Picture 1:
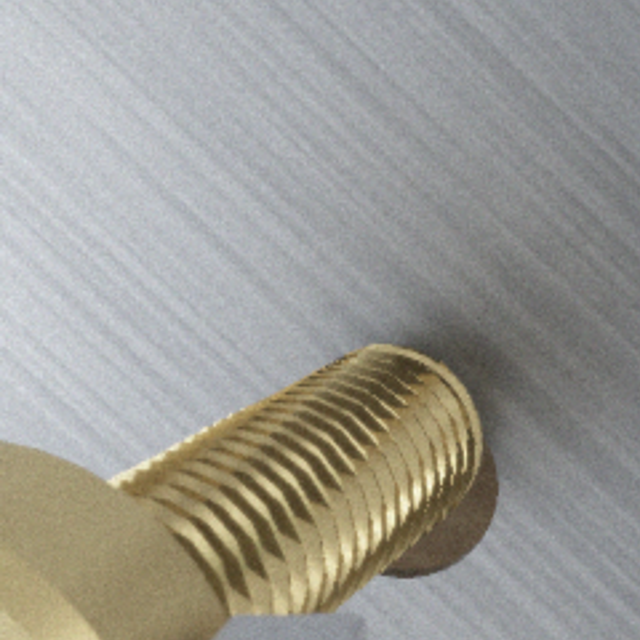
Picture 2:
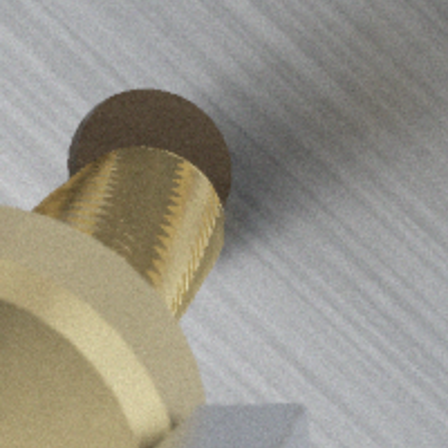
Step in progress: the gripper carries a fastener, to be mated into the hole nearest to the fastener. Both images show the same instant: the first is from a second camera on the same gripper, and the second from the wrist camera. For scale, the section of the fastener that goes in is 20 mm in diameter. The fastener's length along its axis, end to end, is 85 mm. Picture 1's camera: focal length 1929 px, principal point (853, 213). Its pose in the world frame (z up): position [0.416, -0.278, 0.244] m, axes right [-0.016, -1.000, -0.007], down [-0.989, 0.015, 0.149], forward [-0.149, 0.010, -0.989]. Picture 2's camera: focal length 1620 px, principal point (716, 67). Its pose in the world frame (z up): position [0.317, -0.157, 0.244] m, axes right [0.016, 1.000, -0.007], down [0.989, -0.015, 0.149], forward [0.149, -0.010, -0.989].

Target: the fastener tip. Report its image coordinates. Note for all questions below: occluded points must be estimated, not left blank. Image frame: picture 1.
(395, 435)

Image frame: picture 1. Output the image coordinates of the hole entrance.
(401, 485)

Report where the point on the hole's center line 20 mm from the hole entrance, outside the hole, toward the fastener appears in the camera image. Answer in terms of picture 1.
(350, 546)

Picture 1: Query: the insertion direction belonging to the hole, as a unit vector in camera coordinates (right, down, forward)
[0.01, -0.15, 0.99]

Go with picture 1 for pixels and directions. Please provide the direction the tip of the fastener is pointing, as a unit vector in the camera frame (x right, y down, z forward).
[0.15, -0.15, 0.98]

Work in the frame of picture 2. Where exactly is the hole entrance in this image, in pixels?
(149, 169)

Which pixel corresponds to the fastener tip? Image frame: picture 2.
(143, 222)

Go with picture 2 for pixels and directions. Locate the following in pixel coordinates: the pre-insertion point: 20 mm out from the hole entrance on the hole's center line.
(86, 208)

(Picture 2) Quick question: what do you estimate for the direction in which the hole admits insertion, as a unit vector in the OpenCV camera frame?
[0.01, -0.15, 0.99]

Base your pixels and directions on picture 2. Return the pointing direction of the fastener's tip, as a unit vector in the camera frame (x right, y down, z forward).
[-0.14, -0.14, 0.98]

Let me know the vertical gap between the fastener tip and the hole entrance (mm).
2.5 mm

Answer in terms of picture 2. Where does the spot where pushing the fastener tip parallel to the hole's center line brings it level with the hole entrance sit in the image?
(151, 217)

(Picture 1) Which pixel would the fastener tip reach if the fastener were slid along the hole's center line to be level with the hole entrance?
(400, 429)

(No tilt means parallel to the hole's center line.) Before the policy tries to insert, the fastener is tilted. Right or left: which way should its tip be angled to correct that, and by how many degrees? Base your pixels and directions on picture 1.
Left, 8 degrees

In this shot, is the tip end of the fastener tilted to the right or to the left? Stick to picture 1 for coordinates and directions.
It's tilted to the right.

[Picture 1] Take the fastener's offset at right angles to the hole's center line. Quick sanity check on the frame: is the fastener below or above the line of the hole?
Above

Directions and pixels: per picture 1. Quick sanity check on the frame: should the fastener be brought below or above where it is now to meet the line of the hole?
Below
